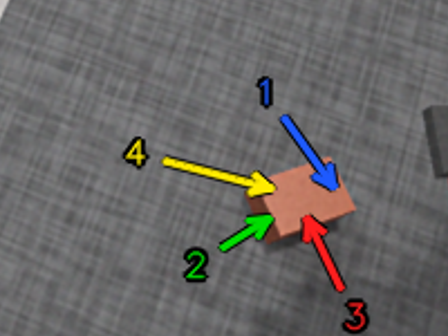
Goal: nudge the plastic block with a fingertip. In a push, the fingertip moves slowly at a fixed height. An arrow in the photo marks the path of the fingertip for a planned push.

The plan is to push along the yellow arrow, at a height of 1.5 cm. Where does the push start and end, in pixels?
From [166, 161] to [270, 188]

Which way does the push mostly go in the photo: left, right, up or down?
right

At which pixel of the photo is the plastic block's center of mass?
[298, 200]

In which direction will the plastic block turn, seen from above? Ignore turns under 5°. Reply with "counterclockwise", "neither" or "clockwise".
neither
